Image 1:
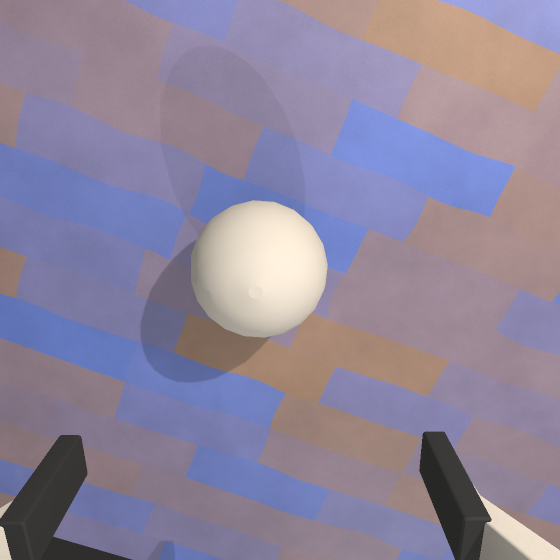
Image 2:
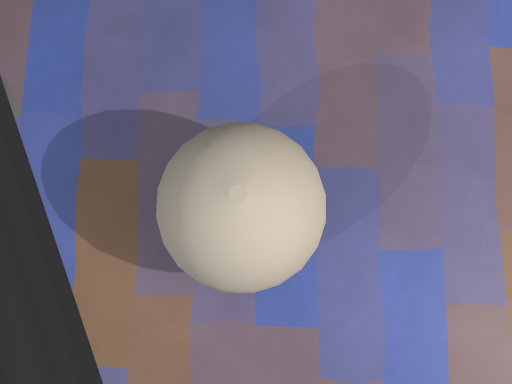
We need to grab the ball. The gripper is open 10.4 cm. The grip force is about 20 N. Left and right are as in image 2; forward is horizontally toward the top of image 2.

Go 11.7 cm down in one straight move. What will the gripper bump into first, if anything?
Nothing
